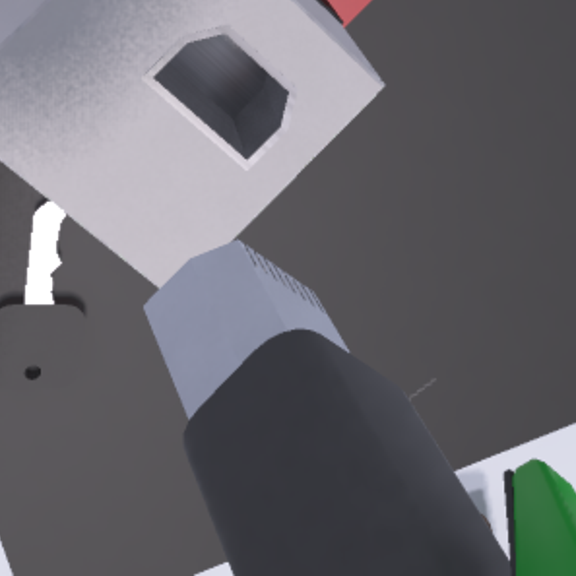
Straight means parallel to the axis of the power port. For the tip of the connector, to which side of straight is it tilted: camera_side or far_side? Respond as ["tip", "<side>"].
["tip", "camera_side"]
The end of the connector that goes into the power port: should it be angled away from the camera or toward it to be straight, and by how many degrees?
Away from the camera, 14°
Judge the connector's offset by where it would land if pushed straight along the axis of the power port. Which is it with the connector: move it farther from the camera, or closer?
Move it closer to the camera, 3 mm.
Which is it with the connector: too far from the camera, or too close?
Too far from the camera, 3 mm.
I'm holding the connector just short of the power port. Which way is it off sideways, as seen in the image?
Left.
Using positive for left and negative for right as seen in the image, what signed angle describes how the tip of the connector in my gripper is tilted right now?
8°
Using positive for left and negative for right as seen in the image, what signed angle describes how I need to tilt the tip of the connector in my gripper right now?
-8°
